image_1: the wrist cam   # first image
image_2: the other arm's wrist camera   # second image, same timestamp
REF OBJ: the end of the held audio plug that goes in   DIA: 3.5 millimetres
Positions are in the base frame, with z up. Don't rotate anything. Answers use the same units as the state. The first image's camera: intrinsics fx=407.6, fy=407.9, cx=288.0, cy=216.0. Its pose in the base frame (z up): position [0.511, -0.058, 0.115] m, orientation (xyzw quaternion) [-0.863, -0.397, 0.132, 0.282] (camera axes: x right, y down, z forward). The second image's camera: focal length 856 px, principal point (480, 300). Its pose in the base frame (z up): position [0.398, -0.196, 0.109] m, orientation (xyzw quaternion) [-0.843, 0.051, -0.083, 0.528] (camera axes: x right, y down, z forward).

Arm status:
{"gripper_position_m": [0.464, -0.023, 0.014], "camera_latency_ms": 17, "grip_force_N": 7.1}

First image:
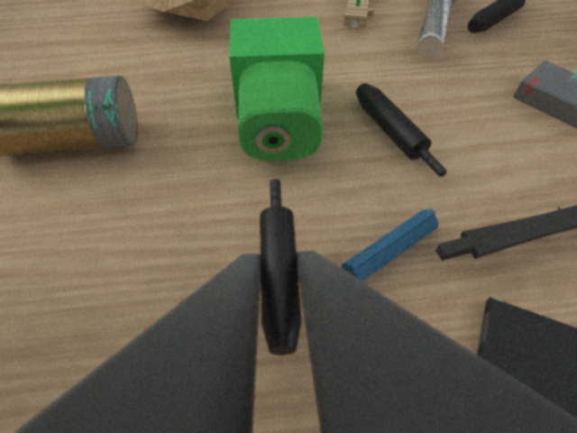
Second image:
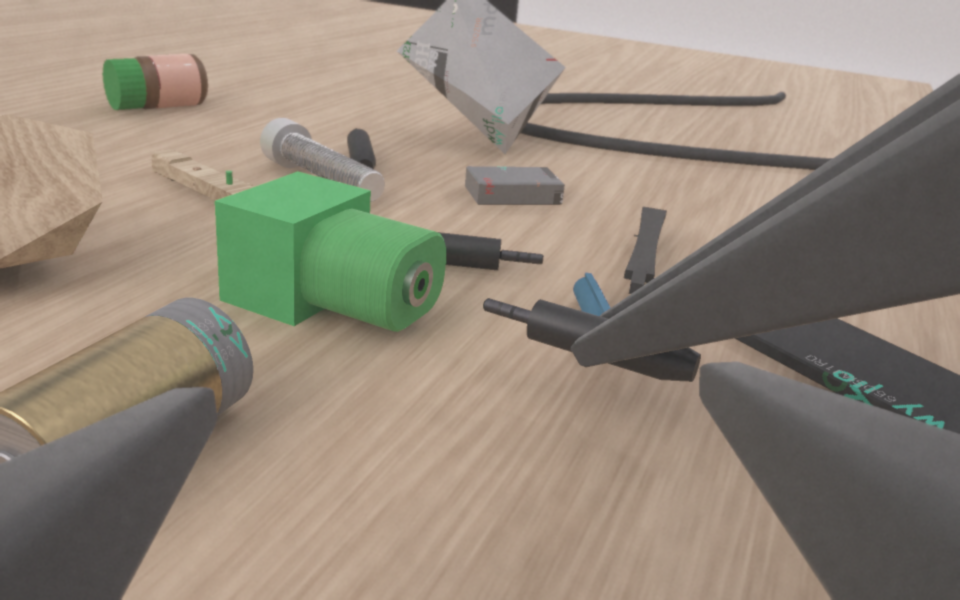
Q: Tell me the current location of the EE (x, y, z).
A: [0.464, -0.023, 0.014]
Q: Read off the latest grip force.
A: 7.1 N
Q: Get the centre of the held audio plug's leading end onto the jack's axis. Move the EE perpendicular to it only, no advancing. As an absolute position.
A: [0.464, -0.023, 0.014]
